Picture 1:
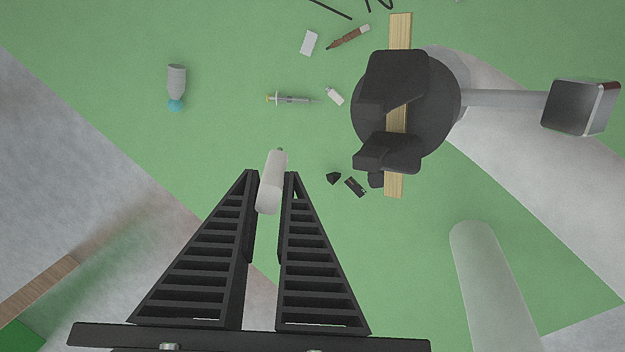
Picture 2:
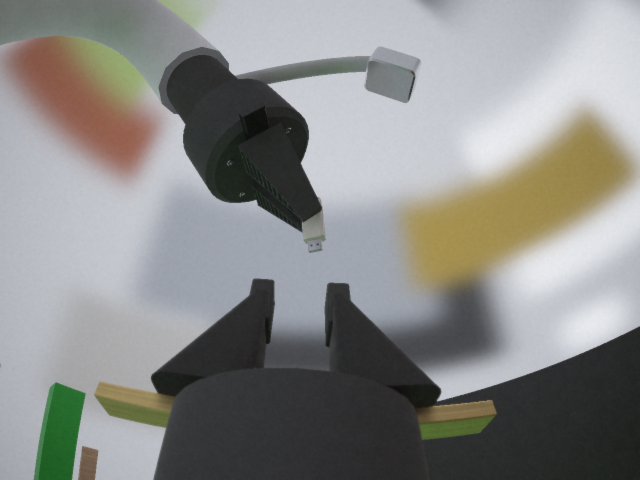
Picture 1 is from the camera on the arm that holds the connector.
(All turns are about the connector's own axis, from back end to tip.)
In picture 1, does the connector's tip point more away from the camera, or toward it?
Away

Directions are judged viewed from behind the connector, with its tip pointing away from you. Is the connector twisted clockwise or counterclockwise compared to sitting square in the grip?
Clockwise
